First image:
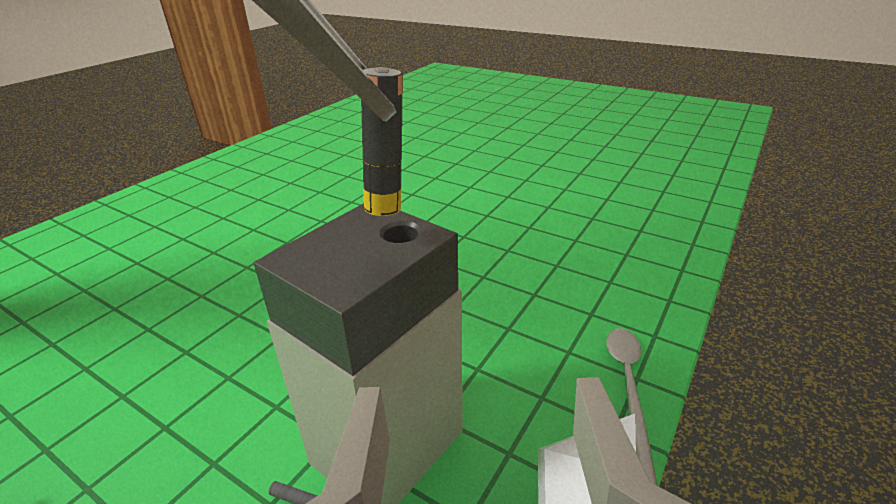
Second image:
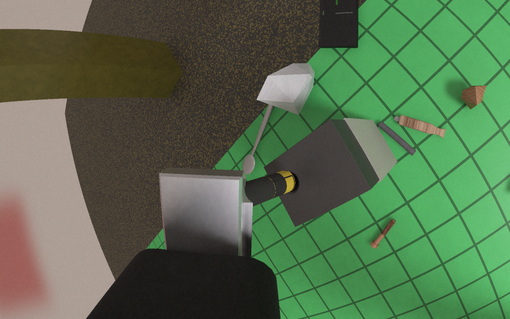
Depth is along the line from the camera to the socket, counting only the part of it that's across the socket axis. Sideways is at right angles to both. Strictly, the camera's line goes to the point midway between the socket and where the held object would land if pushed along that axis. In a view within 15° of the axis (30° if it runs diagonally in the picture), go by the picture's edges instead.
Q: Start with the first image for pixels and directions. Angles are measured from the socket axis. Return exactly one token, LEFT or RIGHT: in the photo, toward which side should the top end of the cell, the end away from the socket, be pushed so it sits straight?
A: LEFT
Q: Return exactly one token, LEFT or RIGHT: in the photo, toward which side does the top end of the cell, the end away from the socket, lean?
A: RIGHT
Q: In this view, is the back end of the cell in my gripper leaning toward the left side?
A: No
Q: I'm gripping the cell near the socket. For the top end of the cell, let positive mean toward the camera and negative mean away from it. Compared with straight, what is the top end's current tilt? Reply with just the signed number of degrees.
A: -3.0
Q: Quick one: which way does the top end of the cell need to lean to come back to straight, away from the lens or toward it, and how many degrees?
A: Toward the lens, 3.0°
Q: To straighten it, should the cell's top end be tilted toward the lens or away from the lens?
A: Toward the lens, 3.0 degrees.
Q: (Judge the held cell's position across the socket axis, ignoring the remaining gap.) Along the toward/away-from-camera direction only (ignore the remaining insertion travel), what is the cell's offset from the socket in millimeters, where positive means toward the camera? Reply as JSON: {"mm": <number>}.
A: {"mm": 7.6}
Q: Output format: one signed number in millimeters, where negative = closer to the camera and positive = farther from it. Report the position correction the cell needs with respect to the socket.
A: 7.6
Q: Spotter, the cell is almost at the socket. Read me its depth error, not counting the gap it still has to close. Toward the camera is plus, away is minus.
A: +7.6 mm
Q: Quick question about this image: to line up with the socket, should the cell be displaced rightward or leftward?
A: It should be displaced rightward.
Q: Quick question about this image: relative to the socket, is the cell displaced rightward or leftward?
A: It's displaced leftward.
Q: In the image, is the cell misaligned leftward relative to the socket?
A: Yes
